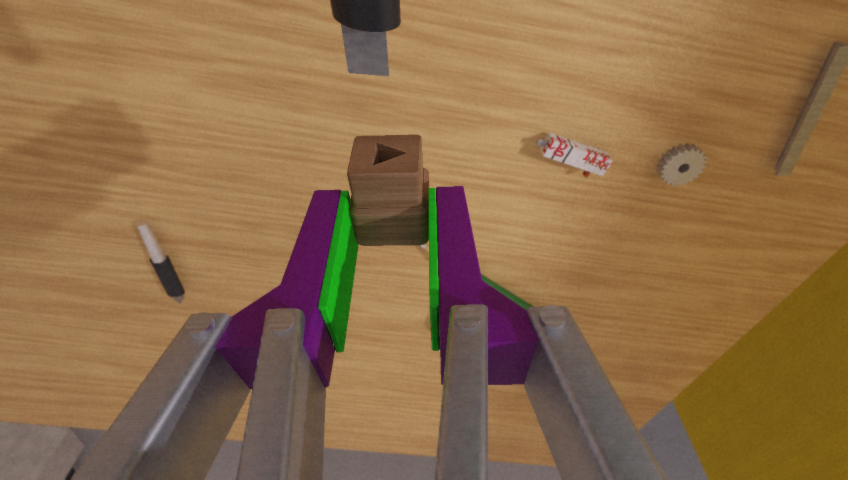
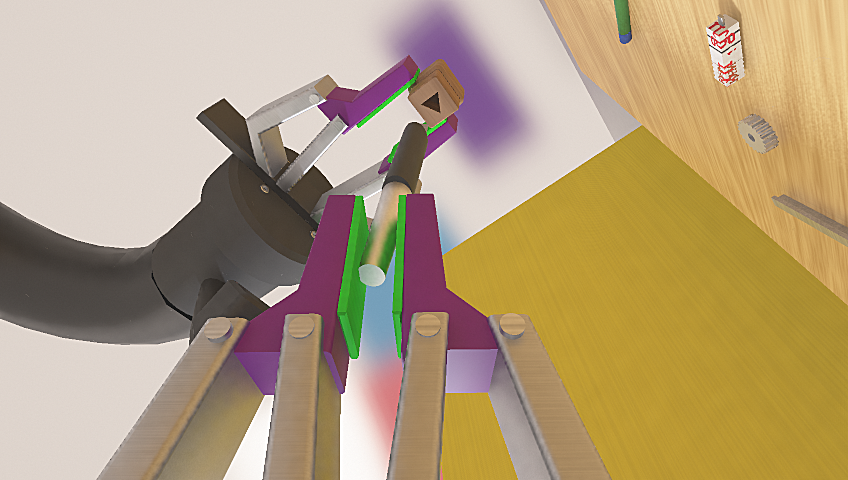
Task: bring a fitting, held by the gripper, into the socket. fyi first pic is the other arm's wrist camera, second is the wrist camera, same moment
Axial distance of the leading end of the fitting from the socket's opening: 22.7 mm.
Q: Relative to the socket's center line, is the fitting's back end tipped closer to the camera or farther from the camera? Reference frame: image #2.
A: Farther

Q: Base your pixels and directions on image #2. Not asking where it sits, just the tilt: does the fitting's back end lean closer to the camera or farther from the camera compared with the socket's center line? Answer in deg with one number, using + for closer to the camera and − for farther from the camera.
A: -3

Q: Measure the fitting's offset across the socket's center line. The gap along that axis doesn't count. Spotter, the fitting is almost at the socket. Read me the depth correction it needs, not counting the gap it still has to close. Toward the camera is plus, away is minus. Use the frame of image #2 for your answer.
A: +3.4 mm

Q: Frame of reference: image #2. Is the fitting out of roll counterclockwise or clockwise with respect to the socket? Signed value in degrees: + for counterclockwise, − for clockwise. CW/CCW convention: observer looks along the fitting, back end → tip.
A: -38

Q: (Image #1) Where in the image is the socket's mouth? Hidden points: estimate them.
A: [385, 153]

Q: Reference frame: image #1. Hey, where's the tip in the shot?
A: [371, 68]

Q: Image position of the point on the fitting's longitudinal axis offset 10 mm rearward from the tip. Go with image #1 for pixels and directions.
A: [365, 13]

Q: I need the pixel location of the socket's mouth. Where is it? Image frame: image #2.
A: [433, 103]

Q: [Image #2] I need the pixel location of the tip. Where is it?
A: [418, 129]

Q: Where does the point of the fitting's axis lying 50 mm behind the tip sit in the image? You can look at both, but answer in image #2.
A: [394, 202]

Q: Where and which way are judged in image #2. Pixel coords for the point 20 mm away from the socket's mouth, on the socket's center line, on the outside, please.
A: [427, 120]

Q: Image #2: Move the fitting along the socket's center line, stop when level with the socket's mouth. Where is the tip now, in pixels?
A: [425, 109]

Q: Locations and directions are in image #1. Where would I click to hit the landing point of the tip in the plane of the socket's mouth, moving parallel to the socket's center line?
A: [384, 164]
